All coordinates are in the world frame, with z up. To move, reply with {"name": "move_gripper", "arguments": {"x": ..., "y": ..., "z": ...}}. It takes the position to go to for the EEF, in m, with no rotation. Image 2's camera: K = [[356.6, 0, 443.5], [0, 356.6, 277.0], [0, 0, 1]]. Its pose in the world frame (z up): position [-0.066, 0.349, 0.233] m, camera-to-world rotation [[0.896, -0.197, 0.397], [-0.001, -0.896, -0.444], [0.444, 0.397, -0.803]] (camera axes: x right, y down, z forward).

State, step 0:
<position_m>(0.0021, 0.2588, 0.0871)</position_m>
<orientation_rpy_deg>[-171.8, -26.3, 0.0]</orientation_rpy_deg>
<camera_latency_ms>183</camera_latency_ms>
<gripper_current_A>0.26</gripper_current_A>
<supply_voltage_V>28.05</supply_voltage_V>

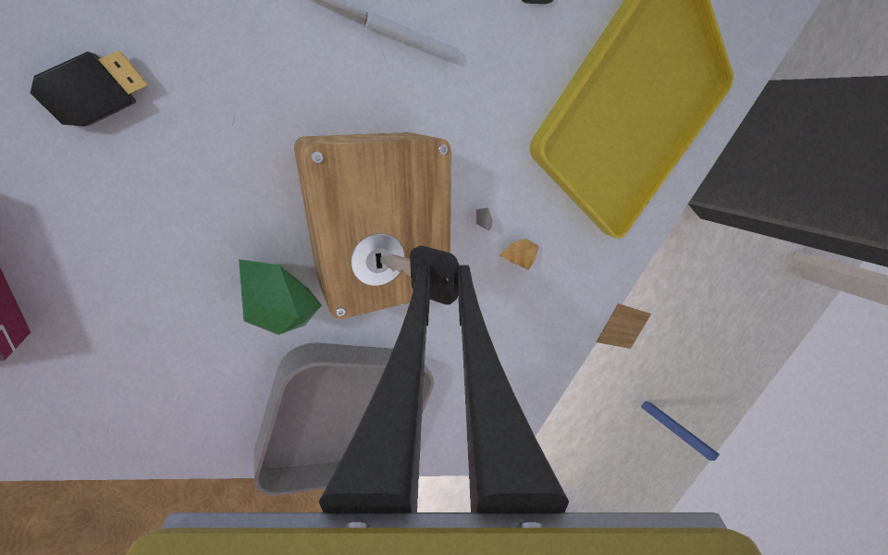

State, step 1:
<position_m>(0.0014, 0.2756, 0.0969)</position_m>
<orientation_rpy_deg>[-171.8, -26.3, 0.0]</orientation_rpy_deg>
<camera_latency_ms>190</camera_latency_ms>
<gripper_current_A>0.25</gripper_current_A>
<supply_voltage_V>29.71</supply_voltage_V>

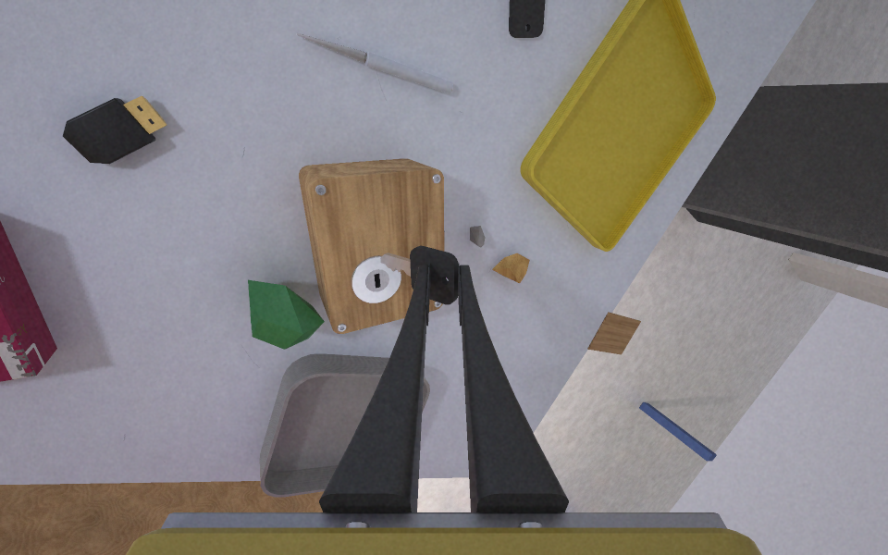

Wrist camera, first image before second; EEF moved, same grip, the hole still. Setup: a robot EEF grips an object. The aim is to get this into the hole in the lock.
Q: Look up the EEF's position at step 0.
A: (0.0021, 0.2588, 0.0871)
